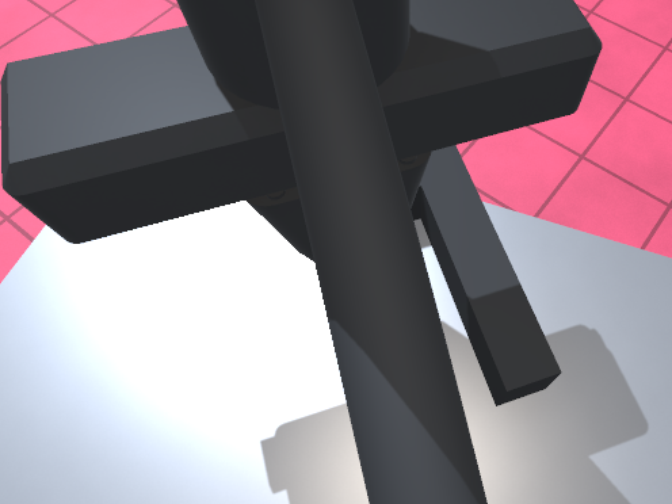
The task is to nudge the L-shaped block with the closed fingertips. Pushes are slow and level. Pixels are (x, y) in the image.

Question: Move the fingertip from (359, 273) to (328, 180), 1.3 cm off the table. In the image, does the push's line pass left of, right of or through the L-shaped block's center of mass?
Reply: Left of it

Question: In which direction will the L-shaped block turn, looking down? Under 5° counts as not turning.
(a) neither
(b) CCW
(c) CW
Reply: c
